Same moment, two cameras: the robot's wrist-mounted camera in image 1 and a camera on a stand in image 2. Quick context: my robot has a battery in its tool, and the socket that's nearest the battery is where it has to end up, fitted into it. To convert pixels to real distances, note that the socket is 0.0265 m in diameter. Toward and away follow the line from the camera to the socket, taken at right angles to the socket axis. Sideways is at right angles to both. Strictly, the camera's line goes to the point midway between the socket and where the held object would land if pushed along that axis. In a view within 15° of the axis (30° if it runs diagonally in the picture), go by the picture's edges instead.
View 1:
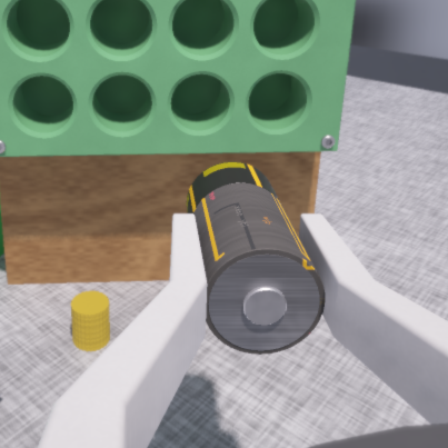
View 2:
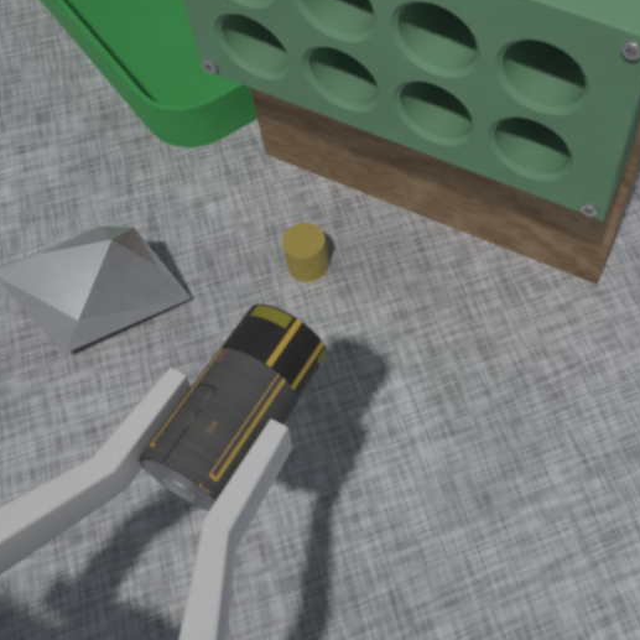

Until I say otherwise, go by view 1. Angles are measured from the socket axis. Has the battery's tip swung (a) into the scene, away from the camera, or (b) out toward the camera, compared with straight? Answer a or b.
a
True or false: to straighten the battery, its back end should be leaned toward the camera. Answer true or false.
false
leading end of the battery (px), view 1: x=230, y=202
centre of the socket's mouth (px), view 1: x=201, y=104
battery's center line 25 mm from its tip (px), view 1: x=244, y=244
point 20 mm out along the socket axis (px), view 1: x=207, y=119
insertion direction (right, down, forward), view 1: [-0.04, -0.33, 0.94]
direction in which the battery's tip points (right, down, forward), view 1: [0.00, -0.28, 0.96]
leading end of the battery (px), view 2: x=288, y=332
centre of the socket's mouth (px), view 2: x=433, y=114
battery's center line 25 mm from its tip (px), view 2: x=237, y=405
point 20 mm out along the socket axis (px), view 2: x=407, y=157
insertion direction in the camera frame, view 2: [0.40, -0.75, 0.54]
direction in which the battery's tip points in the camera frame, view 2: [0.43, -0.70, 0.56]
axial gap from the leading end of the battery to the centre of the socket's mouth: 90 mm
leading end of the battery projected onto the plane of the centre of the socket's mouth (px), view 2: x=423, y=113
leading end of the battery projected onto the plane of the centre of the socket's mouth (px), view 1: x=192, y=107
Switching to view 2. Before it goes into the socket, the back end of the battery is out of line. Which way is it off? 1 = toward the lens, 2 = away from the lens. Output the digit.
1
